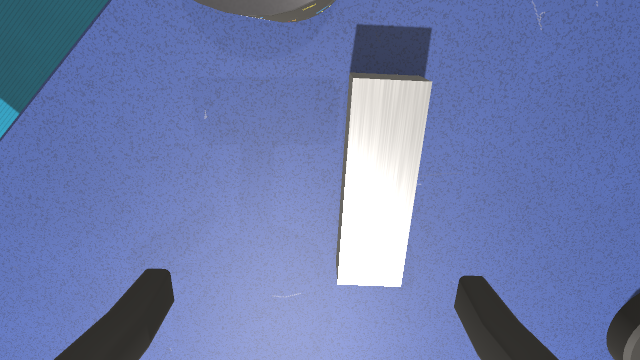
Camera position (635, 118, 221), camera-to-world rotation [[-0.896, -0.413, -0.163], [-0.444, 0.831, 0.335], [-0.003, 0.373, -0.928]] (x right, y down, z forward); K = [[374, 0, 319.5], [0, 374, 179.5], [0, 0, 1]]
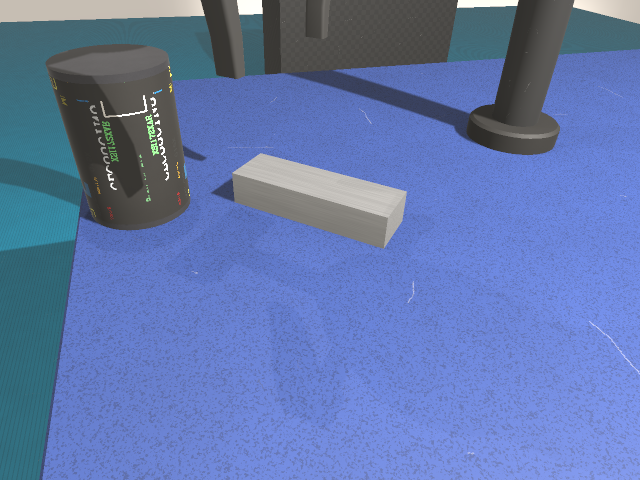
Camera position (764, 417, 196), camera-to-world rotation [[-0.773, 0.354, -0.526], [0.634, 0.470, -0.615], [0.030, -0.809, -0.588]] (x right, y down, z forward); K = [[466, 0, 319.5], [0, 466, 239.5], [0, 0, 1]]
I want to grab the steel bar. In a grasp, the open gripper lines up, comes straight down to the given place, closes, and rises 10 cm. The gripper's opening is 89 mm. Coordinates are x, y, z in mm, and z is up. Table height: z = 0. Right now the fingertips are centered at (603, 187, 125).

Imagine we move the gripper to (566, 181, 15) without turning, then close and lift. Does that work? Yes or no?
Yes

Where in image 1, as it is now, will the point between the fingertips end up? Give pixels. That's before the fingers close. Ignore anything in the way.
(376, 185)

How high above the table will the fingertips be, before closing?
15 mm
